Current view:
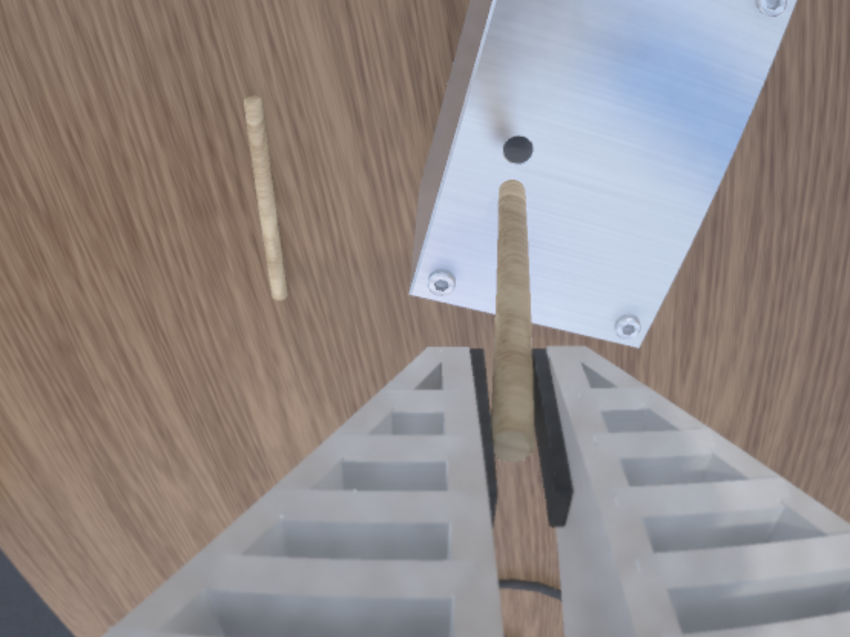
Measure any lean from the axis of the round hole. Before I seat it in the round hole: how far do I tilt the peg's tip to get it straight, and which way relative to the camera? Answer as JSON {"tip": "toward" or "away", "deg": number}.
{"tip": "toward", "deg": 2}
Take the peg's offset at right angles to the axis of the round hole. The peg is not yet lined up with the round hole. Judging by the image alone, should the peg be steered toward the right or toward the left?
Toward the right
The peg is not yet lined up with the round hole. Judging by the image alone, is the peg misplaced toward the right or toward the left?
Toward the left
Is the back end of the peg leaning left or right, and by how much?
Left, 3°
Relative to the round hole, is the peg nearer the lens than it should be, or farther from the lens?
Farther
